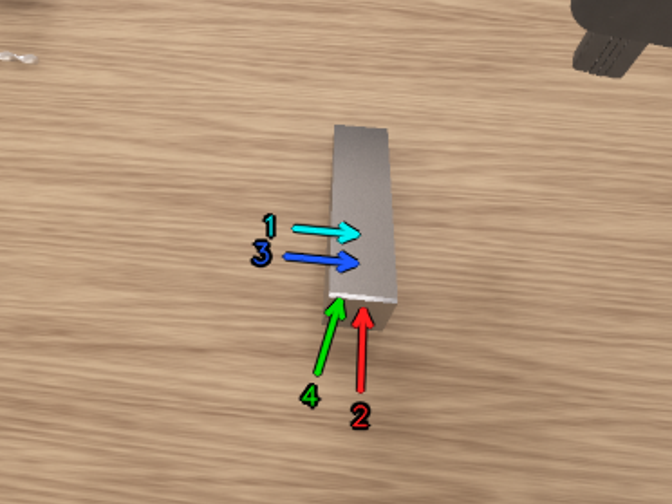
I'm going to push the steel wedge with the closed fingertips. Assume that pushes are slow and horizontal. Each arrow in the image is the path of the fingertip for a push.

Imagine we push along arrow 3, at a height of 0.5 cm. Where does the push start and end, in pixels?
From (286, 256) to (355, 263)

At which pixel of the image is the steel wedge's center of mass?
(358, 239)

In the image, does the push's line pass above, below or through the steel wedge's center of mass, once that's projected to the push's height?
Below it

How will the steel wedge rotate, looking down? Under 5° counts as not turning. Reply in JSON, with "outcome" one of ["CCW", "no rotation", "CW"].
{"outcome": "CCW"}
